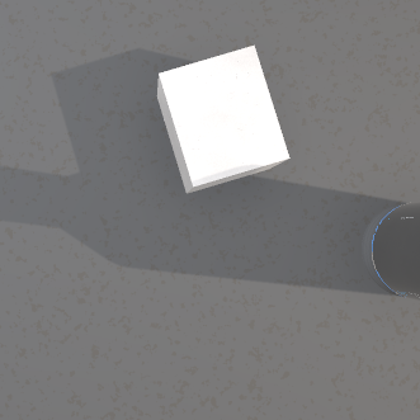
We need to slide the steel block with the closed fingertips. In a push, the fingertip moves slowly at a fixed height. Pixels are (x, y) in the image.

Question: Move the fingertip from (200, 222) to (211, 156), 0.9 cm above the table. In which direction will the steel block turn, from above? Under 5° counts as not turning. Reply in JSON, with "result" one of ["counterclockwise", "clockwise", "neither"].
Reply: {"result": "neither"}
